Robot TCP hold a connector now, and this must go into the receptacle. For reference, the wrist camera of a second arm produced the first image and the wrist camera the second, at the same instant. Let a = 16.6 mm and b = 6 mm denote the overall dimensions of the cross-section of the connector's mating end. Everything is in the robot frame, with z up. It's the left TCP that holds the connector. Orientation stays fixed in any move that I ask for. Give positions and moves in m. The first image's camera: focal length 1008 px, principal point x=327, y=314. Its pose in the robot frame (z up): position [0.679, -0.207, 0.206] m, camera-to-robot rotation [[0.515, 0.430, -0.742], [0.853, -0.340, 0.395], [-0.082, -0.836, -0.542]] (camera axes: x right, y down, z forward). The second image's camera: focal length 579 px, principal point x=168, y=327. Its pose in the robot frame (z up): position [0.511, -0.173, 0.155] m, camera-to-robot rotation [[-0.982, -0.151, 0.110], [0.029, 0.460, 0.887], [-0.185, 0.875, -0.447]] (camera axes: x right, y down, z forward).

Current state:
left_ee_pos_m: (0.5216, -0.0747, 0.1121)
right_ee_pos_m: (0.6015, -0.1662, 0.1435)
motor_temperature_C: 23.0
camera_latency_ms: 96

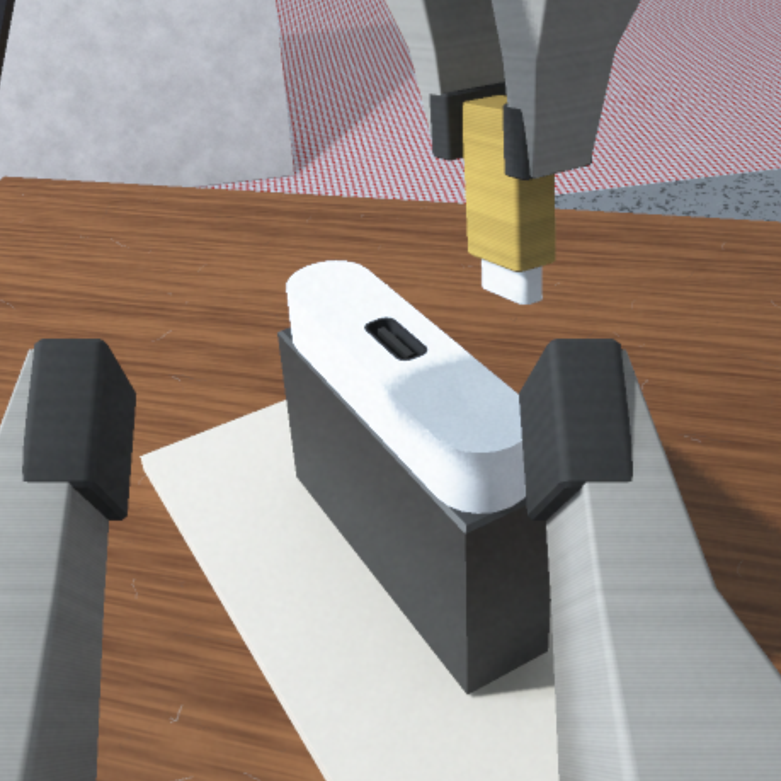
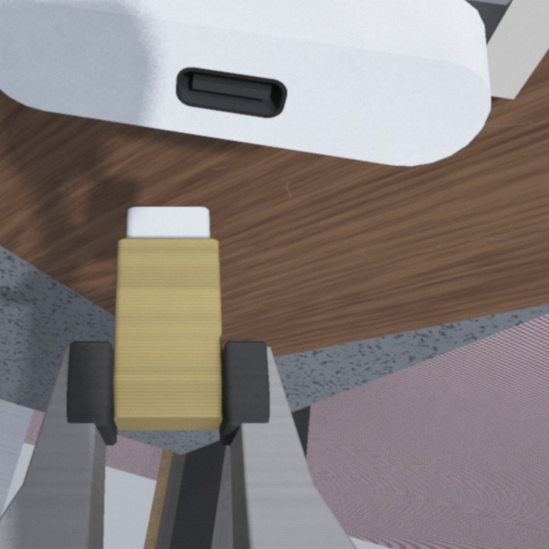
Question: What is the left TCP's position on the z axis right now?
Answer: 0.1121 m
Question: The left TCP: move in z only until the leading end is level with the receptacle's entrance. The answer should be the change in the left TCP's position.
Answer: (0.0000, 0.0000, -0.0071)
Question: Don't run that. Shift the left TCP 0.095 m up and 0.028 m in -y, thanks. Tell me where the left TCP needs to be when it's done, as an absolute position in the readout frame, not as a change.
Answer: (0.5216, -0.1027, 0.2071)
